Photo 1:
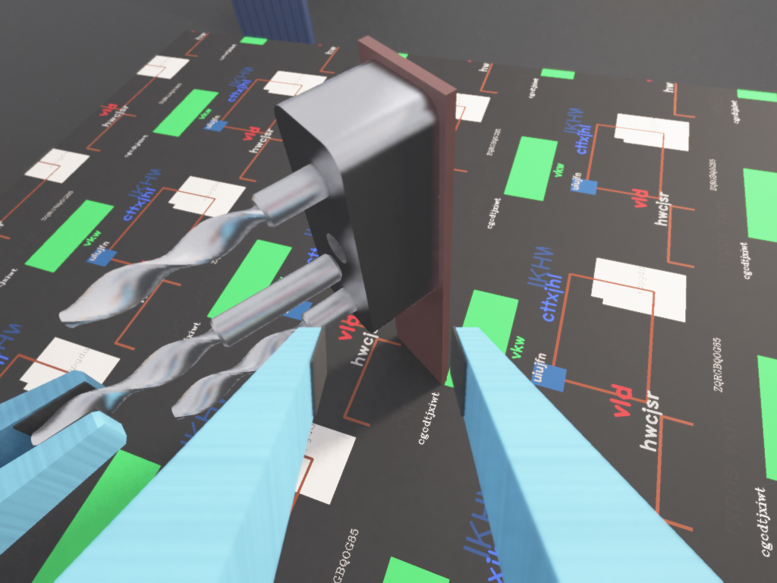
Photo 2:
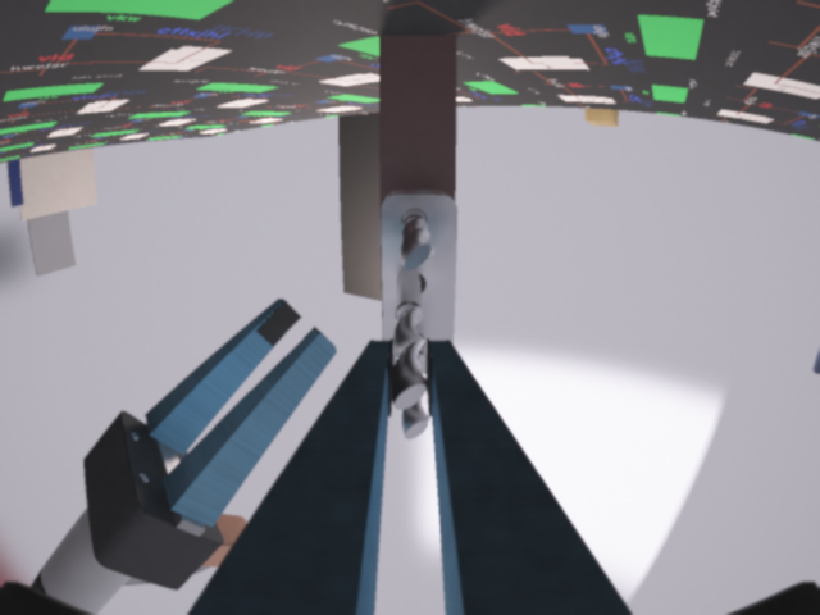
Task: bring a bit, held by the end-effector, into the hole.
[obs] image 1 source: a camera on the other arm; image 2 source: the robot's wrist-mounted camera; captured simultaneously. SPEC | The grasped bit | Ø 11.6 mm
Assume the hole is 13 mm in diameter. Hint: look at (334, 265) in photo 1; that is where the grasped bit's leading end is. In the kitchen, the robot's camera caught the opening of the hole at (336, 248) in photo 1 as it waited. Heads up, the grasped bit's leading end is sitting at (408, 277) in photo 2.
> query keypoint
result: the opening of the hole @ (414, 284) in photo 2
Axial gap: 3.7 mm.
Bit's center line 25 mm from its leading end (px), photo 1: (277, 299)
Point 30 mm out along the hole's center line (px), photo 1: (267, 290)
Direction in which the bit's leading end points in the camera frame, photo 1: [0.80, -0.51, 0.33]
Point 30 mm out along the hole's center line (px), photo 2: (414, 303)
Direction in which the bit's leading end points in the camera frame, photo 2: [-0.01, -0.37, 0.93]
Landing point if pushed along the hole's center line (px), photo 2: (408, 275)
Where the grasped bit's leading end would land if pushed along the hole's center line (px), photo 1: (342, 260)

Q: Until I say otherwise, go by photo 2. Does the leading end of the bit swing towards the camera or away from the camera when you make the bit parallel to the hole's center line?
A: Away

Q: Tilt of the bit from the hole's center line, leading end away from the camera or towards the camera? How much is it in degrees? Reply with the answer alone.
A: 2° towards

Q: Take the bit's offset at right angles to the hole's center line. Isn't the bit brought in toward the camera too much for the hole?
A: Yes

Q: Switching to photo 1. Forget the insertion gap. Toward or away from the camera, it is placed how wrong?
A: Too far away from the camera
